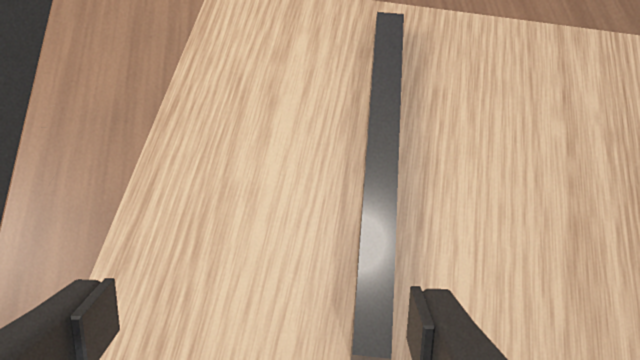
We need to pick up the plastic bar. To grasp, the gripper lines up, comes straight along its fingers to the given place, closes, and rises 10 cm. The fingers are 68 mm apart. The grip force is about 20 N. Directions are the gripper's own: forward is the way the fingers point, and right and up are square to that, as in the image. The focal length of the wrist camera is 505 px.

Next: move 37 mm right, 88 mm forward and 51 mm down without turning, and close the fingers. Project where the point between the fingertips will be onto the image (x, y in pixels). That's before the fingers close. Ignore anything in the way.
[374, 307]

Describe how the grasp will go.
It's held firmly, and lifts cleanly.

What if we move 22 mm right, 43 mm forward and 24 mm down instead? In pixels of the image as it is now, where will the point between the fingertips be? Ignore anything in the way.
[346, 307]

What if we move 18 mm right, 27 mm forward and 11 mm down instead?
[336, 295]
